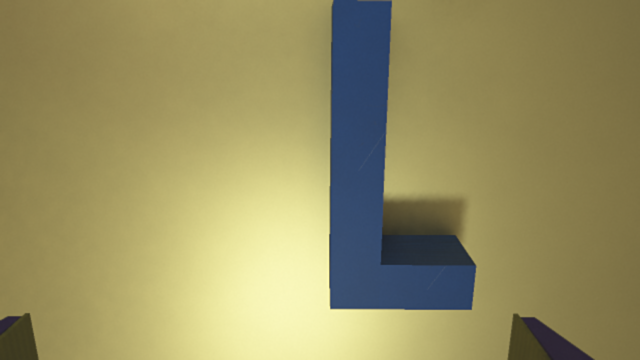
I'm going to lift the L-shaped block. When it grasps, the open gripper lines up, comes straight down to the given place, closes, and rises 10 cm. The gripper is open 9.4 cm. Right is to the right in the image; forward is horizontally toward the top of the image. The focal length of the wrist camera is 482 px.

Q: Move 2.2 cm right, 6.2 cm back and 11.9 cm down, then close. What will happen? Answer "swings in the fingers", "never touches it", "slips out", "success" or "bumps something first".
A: never touches it

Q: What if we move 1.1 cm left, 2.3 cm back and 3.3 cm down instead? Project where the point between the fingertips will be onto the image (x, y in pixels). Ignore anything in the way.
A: [246, 348]

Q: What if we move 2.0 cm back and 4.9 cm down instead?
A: [289, 308]

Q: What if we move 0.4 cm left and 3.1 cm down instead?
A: [268, 277]
